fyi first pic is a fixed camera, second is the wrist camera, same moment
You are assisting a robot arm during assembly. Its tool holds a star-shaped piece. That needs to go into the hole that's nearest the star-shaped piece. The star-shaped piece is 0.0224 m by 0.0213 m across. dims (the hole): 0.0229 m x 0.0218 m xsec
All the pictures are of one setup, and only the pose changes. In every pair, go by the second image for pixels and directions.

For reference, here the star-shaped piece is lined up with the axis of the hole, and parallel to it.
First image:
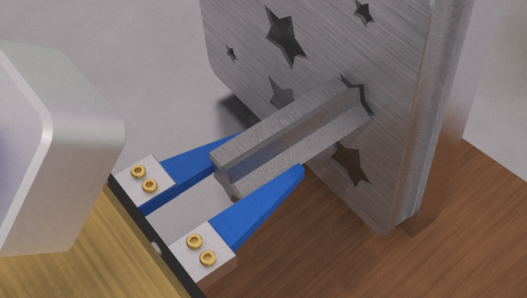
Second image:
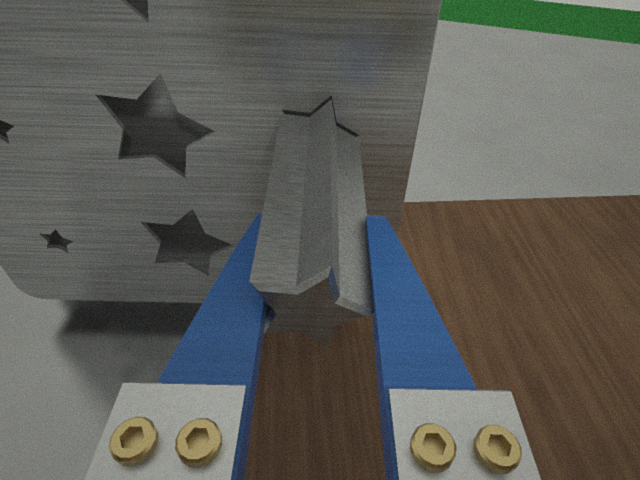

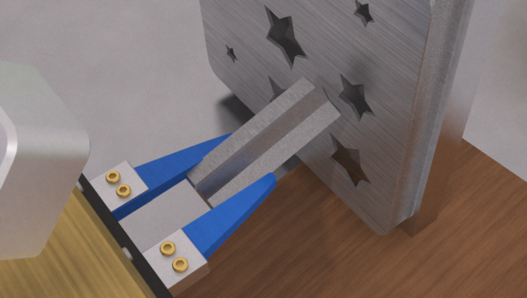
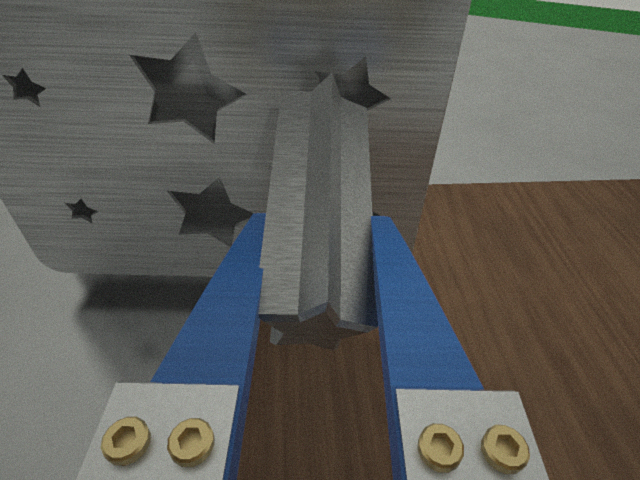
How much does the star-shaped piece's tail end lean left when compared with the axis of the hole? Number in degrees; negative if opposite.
1
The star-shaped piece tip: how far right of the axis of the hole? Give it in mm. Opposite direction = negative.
-7.4
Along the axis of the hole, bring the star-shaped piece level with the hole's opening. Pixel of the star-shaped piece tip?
(322, 93)
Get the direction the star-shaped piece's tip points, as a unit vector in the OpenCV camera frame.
[0.02, -0.83, 0.55]

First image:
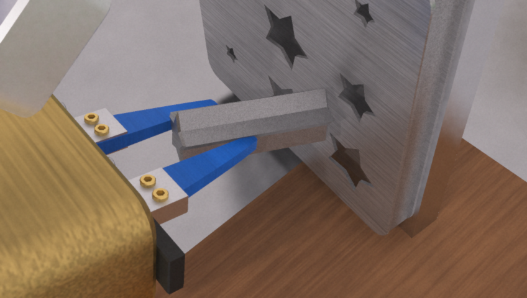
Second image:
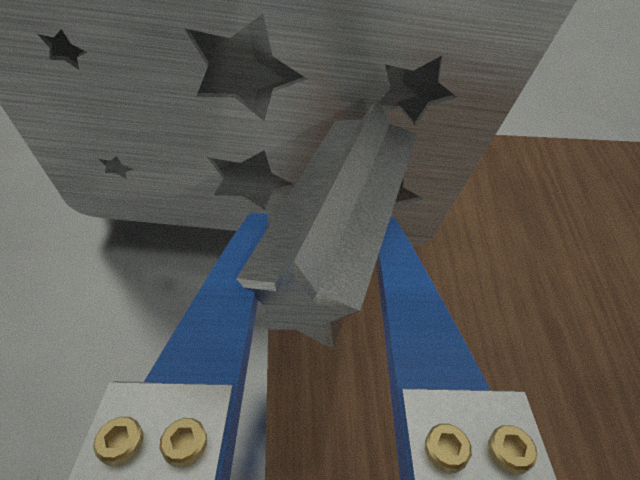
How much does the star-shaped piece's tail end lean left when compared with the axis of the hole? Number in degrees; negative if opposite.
13
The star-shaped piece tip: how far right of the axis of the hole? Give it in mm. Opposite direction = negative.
-11.3
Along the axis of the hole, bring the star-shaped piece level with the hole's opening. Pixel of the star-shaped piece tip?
(374, 116)
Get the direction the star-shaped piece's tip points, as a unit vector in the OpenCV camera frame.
[0.31, -0.66, 0.69]

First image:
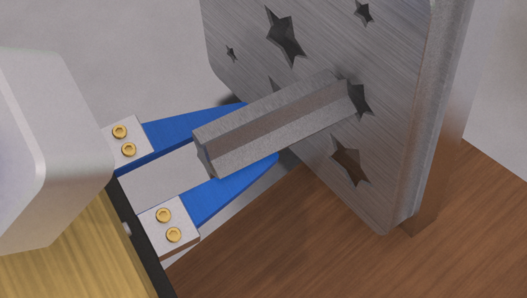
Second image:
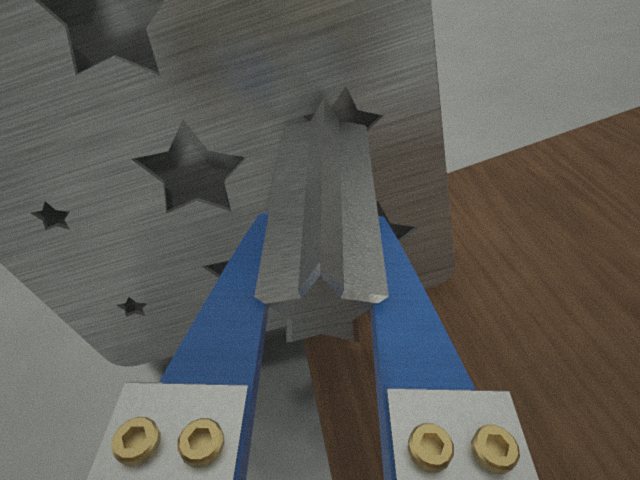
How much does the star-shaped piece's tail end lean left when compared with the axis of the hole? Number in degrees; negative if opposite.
7
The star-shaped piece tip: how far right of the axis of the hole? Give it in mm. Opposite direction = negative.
-5.3
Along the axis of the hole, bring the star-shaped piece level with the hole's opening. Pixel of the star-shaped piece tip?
(324, 133)
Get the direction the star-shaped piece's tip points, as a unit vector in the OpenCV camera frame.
[0.01, -0.68, 0.74]
